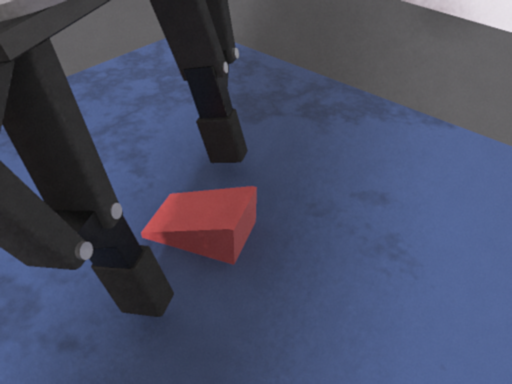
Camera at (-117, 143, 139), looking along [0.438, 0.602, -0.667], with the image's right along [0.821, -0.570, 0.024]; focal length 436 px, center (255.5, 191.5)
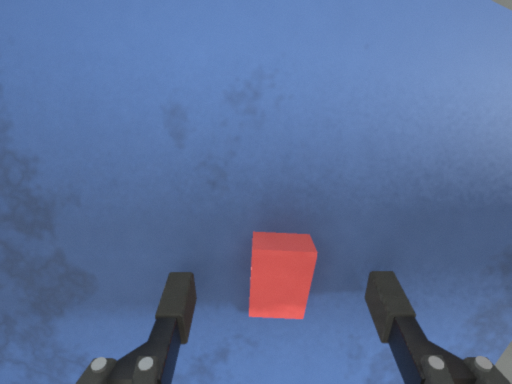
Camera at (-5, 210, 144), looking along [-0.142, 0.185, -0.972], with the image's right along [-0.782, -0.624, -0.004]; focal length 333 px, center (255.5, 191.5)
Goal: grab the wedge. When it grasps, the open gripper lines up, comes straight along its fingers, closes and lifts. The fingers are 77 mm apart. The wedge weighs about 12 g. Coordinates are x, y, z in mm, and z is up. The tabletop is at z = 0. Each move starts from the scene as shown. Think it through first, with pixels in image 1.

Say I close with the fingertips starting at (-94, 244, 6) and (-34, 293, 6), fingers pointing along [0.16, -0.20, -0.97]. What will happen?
Open fingertips: (140, 284) and (213, 161)
Their height above the table: 6 mm
Way in: clear.
The fingers overlap it by 4 mm from their tips.
Width at the pads: 26 mm
Once gripped, the pads press on it head-on.
Weight: about 12 g
Center of mass: (210, 220)
The pads can hold that.
Answer: It's held firmly, and lifts cleanly.

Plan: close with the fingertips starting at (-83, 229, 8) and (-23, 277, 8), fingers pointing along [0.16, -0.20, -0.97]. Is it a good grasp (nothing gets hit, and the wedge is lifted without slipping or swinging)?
Open fingertips: (187, 297) and (250, 167)
Their height above the table: 8 mm
Way in: clear.
The fingers overlap it by 9 mm from their tips.
Width at the pads: 26 mm
Once gripped, the pads press on it head-on.
Weight: about 12 g
Center of mass: (210, 220)
The pads can hold that.
Answer: Yes
